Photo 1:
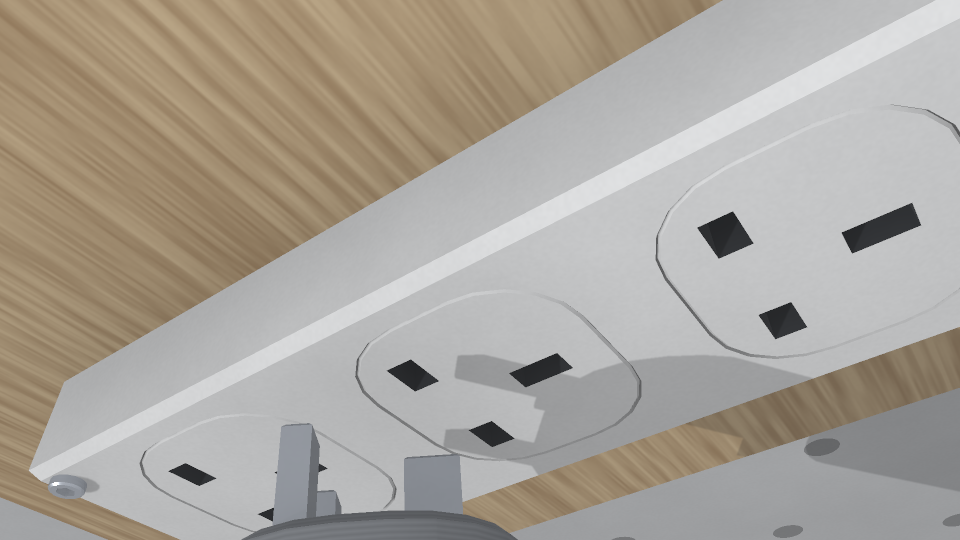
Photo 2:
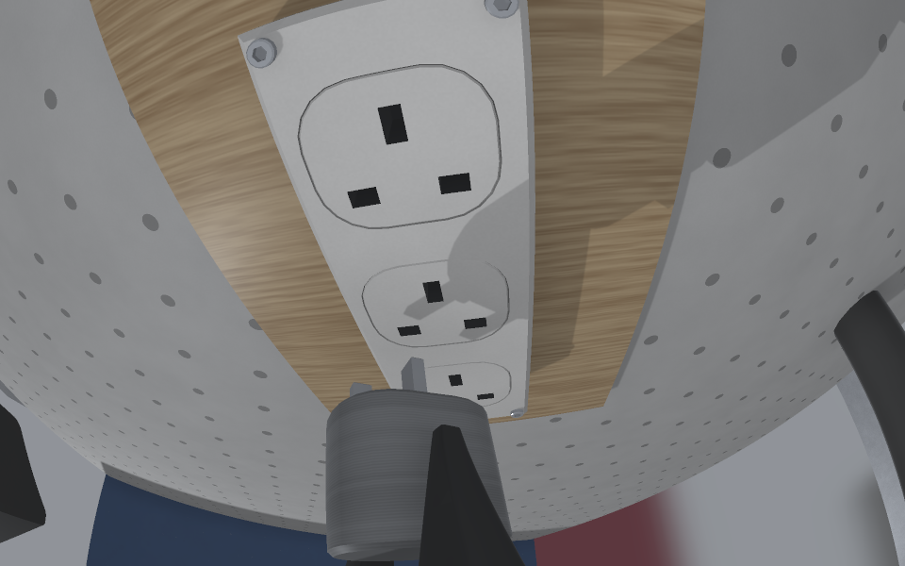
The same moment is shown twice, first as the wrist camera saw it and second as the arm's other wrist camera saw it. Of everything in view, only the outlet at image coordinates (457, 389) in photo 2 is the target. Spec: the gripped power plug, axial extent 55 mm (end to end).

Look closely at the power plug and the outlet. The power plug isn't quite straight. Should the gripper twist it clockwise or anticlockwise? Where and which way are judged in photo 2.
anticlockwise

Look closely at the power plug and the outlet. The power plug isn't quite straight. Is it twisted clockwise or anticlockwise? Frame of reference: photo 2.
clockwise

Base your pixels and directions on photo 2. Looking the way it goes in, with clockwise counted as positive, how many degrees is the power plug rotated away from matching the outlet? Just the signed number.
+35

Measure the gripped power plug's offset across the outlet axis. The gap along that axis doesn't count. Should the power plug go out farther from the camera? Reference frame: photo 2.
Yes

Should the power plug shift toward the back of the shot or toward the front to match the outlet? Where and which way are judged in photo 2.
Toward the back

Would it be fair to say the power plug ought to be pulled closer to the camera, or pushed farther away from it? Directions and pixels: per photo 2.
pushed

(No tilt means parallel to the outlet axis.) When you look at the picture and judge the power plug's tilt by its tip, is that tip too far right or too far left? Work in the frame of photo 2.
The tip is too far left.

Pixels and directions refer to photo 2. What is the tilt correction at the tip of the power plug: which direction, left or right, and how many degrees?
Right, 6°

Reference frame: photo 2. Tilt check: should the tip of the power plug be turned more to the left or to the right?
right

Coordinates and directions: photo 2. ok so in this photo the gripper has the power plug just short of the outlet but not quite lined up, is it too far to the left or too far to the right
too far to the left

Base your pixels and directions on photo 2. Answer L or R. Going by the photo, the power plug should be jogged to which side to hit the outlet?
R

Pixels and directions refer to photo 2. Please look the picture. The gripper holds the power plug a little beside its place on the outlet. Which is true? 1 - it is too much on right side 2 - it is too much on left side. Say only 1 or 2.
2
